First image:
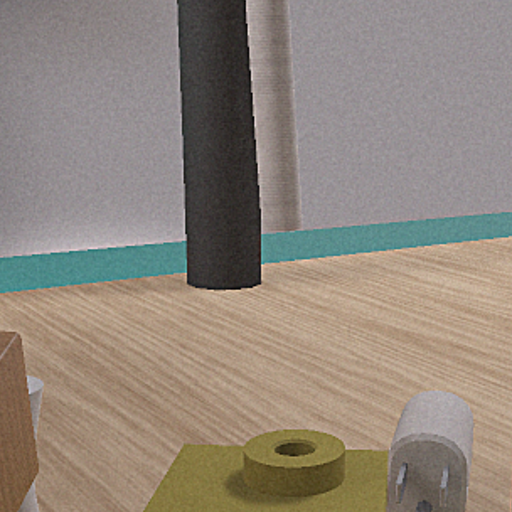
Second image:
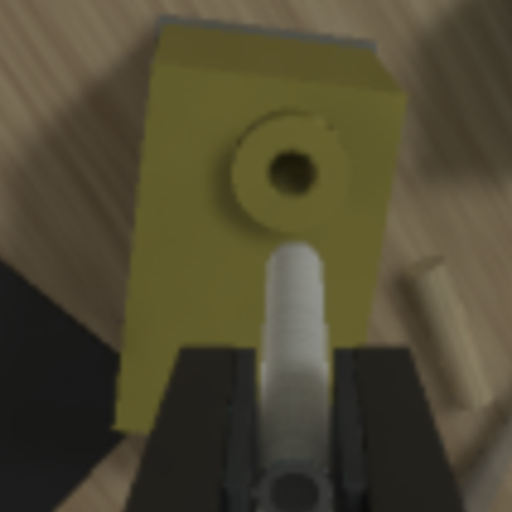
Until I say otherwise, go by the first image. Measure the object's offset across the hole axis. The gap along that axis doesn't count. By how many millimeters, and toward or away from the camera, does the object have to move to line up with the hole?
2.2 mm away from the camera.
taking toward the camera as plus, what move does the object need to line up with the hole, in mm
-2.2 mm
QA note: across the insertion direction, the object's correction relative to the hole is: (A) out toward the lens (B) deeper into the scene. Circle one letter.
B
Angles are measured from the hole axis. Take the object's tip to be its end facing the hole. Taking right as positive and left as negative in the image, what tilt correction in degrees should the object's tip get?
-4°
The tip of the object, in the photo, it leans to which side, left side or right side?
right
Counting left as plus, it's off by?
2.2 mm
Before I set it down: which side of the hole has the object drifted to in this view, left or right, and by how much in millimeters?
Left, 2.2 millimeters
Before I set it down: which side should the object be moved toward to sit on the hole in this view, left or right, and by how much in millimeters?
Right, 2.2 millimeters
